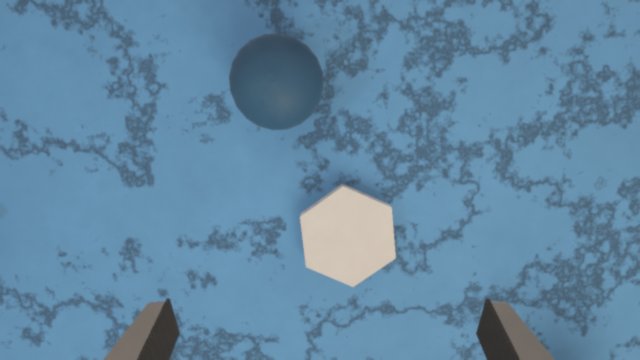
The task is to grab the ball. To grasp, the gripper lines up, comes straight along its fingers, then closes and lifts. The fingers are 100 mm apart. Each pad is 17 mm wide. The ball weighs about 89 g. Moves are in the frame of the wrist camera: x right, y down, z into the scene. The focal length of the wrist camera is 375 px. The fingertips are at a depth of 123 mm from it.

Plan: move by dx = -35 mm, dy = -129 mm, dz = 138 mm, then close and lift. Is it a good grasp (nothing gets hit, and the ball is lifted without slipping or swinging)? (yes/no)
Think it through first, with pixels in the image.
Open fingertips: (202, 60) and (345, 58)
Their height above the table: 35 mm
Way in: clear.
The fingers overlap it by 36 mm from their tips.
Width at the pads: 63 mm
Once gripped, the pads press on it about 20° from head-on.
Weight: about 89 g
Center of mass: (277, 83)
The pads can hold that.
Answer: yes
